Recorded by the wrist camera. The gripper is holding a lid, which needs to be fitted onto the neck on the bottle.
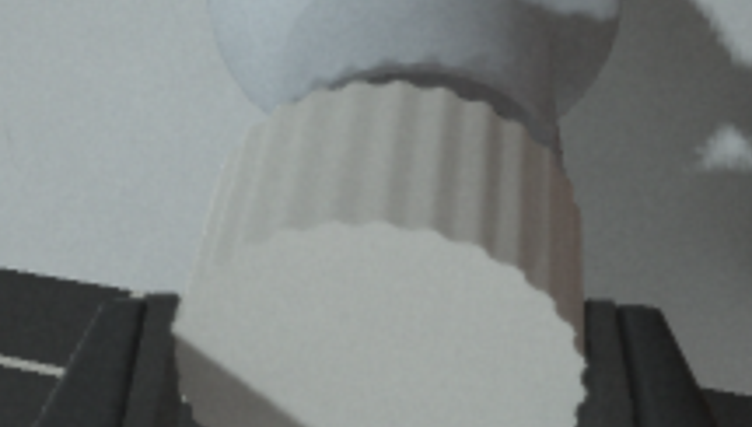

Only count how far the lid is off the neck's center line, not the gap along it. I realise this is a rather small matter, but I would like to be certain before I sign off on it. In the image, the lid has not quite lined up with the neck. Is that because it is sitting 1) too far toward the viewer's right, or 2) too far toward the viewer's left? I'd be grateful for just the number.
2

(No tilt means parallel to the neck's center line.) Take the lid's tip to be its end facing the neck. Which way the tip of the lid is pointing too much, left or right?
It points too much to the right.
